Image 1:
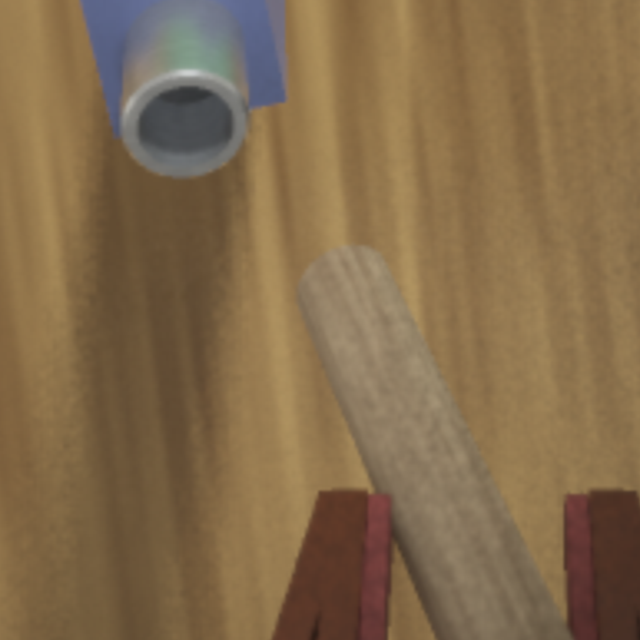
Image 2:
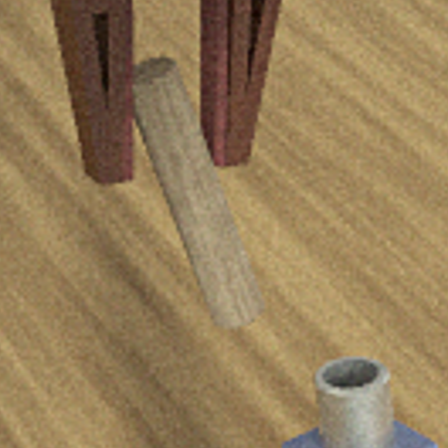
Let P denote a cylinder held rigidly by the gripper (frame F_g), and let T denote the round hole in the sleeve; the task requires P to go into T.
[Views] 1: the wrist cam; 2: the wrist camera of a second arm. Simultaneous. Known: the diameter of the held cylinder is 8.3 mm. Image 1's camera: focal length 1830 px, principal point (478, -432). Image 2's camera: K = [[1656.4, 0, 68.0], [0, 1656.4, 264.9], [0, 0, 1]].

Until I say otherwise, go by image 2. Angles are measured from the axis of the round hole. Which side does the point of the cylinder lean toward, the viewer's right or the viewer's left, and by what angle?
The viewer's right, 11°
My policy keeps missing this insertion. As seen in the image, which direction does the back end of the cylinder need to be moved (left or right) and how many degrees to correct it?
Right, 11 degrees
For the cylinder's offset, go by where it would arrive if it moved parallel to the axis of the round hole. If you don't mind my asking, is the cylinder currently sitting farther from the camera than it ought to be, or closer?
farther
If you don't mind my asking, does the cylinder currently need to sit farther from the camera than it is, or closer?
closer
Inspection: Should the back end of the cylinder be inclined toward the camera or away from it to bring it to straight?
The back end should be inclined 6° away from the camera.
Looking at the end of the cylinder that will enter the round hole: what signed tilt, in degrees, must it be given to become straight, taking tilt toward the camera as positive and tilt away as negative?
6°
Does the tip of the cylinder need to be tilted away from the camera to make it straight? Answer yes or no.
no
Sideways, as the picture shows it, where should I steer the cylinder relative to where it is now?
Further right
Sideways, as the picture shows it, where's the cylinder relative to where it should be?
Too far left
